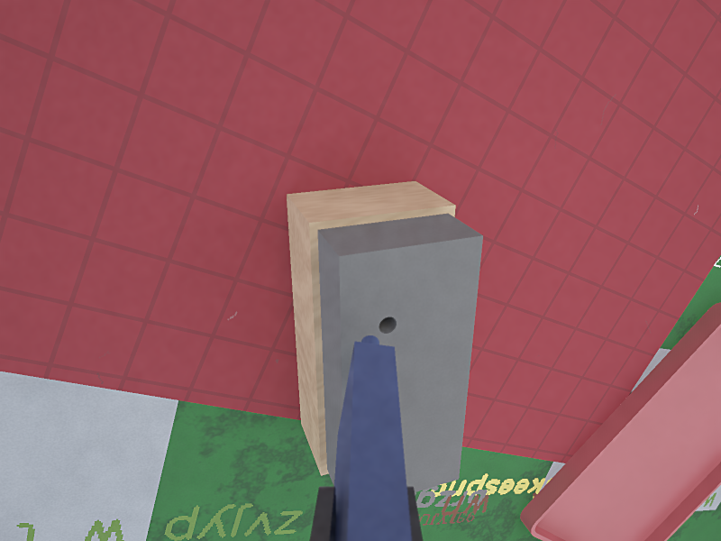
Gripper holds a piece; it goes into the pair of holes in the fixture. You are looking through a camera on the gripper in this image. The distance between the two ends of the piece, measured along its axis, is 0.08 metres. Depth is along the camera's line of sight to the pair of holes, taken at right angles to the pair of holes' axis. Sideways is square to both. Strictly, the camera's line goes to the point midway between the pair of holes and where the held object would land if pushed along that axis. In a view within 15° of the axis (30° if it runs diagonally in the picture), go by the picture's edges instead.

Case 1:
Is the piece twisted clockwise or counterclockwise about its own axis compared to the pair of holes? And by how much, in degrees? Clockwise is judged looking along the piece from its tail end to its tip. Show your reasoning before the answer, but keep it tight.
Across its tip, its midline runs from (356, 366) to (373, 369)
Matched to the pair of holes, that would run from (356, 368) to (373, 368)
So it's rolled about 9° clockwise
Answer: 9° clockwise
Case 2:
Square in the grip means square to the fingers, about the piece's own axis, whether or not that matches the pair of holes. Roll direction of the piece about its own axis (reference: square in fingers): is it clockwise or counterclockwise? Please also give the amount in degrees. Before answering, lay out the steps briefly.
Across its tip, its midline runs from (356, 366) to (373, 369)
Square in the fingers, that would run from (356, 368) to (373, 368)
So it's rolled about 9° clockwise
Answer: 9° clockwise
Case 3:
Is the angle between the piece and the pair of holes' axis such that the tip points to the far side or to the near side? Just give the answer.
far side
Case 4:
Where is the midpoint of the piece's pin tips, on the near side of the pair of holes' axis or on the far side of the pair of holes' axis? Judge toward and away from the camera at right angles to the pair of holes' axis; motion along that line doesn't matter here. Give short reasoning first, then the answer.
Tip at (365, 368), pair of holes at (387, 350)
Gap along the axis ≈ 6.9 mm
Pushed straight in, it lands at (356, 354)
Its miss has a component of 13.5 px to the near side
Scale that way ≈ 2.66 px/mm
Offset = 13.5 / 2.66 = 5.1 mm
Answer: near side
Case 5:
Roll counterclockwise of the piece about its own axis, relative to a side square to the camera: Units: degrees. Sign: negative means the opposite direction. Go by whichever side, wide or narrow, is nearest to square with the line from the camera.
-9
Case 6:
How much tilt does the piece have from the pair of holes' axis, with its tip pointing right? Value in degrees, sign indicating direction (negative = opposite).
+18
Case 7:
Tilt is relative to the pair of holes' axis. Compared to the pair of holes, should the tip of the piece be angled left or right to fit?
Left.
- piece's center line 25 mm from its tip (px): (364, 429)
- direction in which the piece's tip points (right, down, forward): [0.00, -0.42, 0.91]
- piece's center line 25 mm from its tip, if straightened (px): (400, 425)
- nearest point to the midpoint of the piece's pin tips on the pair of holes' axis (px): (396, 363)
